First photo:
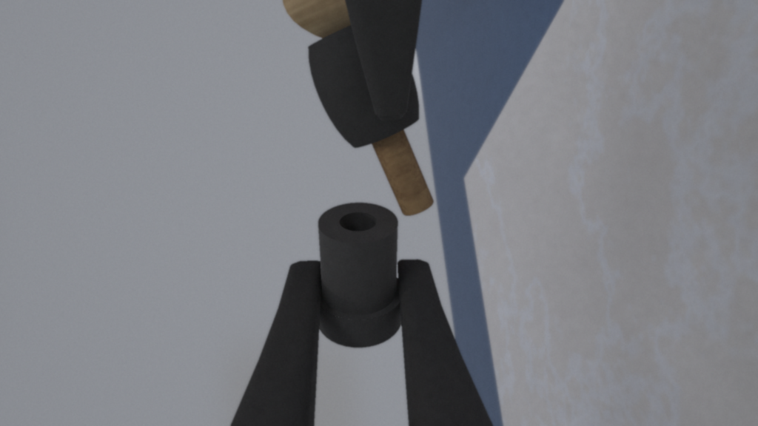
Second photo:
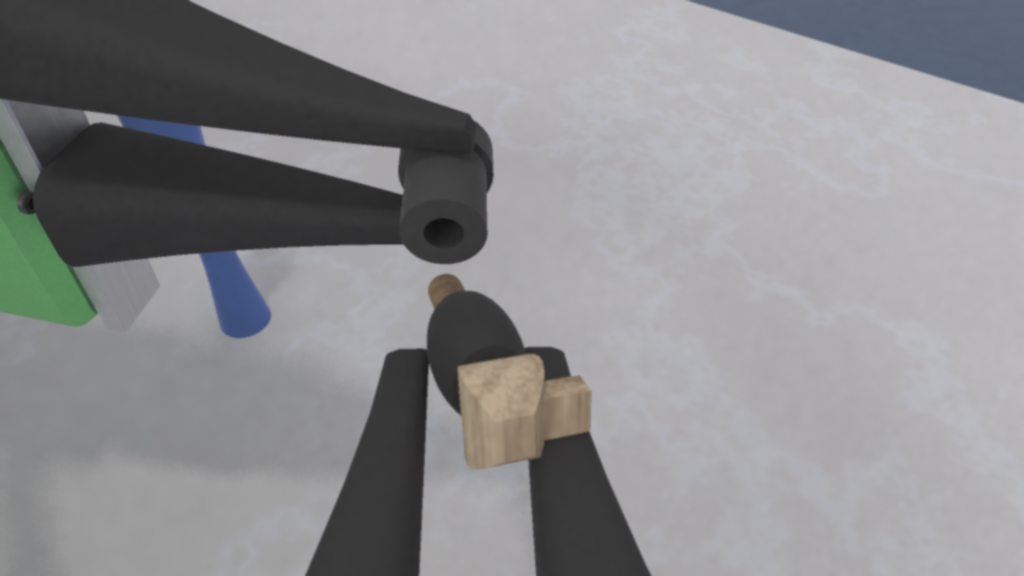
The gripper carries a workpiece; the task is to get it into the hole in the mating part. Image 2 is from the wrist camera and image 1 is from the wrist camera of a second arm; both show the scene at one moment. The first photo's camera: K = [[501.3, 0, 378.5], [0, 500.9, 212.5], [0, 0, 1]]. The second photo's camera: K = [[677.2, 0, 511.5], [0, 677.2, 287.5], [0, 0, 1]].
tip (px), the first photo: (418, 208)
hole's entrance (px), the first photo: (358, 221)
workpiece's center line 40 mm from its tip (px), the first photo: (332, 7)
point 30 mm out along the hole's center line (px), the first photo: (355, 68)
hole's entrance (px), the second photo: (443, 233)
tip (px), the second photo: (444, 289)
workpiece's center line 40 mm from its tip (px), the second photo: (498, 402)
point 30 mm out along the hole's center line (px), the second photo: (438, 368)
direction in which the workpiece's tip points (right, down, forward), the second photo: [-0.27, -0.39, 0.88]
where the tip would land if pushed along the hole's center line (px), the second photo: (445, 279)
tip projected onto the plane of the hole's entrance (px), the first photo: (417, 219)
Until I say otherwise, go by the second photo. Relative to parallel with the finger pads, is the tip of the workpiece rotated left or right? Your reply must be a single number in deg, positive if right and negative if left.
-13
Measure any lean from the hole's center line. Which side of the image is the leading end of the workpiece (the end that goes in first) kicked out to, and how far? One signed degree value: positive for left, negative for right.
11°
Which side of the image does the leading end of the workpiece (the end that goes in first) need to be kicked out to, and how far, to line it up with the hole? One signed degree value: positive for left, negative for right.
-11°
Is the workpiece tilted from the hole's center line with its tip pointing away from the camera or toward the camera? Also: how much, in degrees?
away, 24°
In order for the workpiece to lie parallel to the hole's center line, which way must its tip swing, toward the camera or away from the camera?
toward
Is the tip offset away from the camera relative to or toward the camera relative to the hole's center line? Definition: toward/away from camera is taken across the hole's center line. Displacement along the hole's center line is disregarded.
away
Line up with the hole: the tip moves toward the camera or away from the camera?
toward
